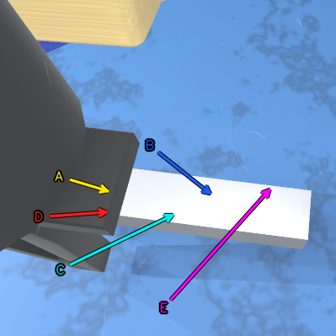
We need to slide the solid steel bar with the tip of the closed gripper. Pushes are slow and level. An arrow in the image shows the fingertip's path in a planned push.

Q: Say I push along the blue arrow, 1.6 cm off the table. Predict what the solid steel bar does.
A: It slides along with almost no turn.
